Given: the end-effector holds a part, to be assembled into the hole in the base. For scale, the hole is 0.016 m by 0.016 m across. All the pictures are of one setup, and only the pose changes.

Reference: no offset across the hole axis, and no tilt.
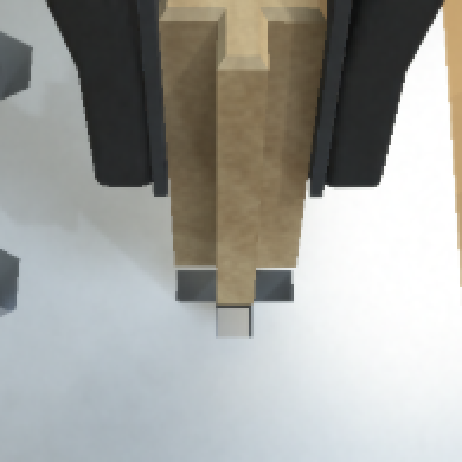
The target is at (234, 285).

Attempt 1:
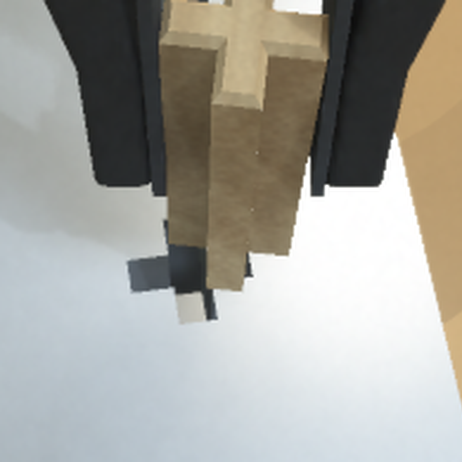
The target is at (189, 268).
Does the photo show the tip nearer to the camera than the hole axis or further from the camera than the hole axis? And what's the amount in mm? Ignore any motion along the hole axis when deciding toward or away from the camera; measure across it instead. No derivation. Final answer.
further, 4.0 mm

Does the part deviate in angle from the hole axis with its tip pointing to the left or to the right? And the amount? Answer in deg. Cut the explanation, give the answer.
left, 1°

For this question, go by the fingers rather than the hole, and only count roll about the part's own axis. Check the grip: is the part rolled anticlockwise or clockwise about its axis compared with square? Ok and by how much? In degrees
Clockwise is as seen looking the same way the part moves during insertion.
clockwise, 5°

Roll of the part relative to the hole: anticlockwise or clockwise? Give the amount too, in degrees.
clockwise, 15°

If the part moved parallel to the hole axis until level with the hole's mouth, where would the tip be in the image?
(230, 241)

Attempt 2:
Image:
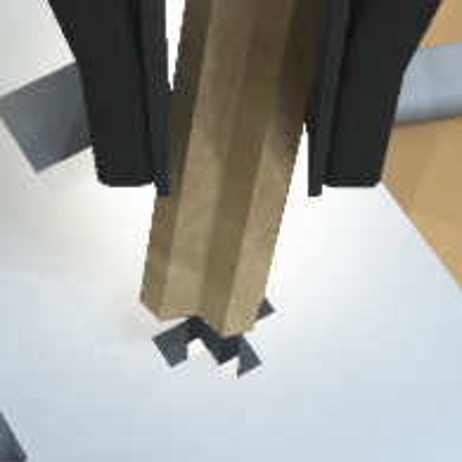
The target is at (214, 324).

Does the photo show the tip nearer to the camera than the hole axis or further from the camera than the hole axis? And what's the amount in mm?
nearer, 0.8 mm

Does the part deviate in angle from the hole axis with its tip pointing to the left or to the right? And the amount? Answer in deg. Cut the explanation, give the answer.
left, 9°

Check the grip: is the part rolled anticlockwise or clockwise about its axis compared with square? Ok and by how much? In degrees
anticlockwise, 35°

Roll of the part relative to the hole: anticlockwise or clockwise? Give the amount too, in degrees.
0°

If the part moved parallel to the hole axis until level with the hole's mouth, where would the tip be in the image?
(200, 330)

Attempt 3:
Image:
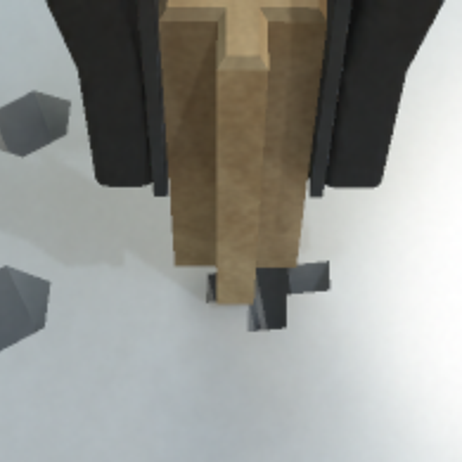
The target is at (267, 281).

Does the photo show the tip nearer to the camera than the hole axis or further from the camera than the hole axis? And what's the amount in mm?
further, 4.2 mm

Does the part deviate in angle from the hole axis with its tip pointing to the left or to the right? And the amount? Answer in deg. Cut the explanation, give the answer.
left, 8°

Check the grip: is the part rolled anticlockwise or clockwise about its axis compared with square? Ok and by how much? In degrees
0°

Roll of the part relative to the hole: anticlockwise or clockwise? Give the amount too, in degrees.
0°

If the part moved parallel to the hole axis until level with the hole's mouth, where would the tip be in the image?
(237, 264)

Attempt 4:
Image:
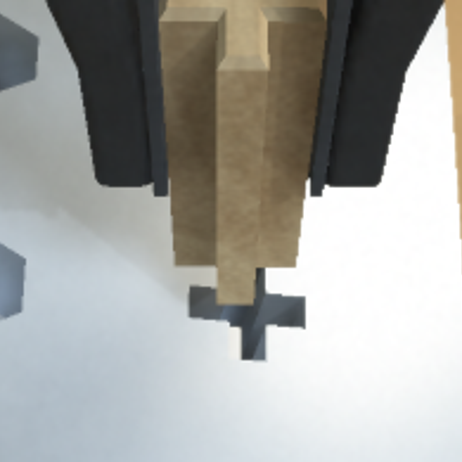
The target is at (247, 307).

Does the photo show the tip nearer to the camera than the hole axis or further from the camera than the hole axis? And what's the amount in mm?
further, 3.2 mm

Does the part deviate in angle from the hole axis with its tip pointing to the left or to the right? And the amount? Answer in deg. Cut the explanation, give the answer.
right, 9°

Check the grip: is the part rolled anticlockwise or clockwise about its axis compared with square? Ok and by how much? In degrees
0°

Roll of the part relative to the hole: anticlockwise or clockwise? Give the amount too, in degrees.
0°

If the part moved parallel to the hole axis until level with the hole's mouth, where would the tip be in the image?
(228, 278)

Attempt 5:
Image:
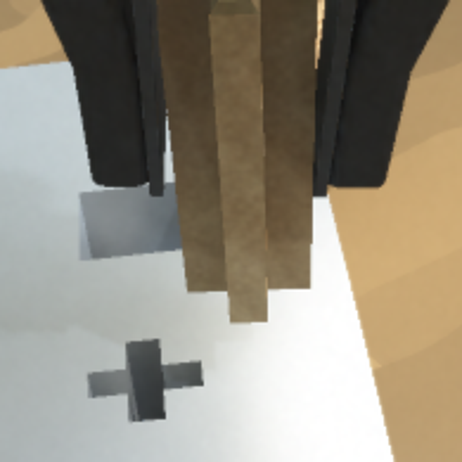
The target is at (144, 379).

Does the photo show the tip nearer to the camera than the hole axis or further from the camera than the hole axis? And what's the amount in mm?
further, 1.4 mm

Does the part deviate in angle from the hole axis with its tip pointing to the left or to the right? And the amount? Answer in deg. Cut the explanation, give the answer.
0°

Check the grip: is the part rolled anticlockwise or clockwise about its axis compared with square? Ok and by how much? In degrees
0°

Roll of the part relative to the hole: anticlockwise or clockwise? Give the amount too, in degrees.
clockwise, 6°

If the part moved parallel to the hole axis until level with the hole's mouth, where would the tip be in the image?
(253, 360)

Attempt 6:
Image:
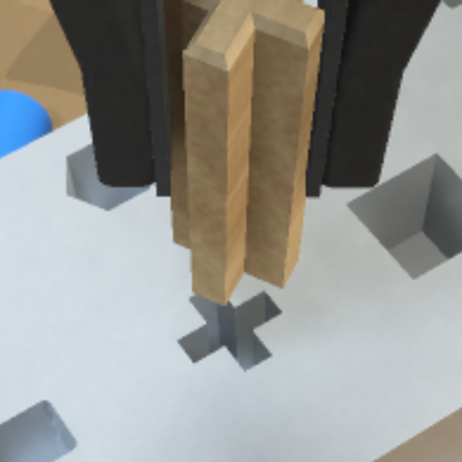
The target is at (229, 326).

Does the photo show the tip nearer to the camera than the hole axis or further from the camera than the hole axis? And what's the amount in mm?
nearer, 4.8 mm

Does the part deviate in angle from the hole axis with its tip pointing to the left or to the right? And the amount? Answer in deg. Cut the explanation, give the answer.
left, 3°

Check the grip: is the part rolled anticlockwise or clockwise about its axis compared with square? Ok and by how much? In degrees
clockwise, 26°

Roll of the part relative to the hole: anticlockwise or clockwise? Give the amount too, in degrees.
anticlockwise, 31°

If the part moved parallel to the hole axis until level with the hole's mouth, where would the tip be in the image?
(240, 353)

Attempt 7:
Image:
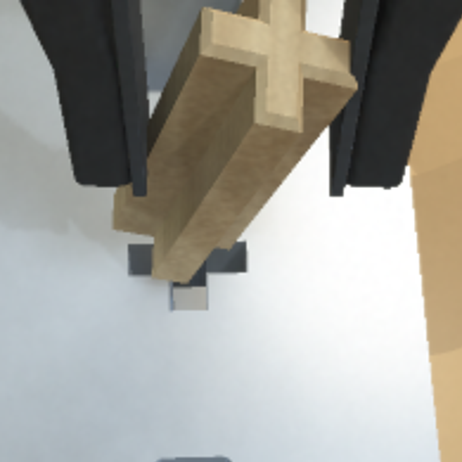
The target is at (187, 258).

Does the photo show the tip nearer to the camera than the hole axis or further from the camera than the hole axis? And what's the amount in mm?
further, 2.0 mm

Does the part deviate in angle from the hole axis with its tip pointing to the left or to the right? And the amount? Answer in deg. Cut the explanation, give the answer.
left, 16°

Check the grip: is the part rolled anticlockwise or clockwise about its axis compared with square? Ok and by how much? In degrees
clockwise, 2°

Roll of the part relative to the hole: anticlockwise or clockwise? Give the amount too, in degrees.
clockwise, 3°

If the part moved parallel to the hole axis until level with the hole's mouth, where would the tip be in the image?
(172, 246)
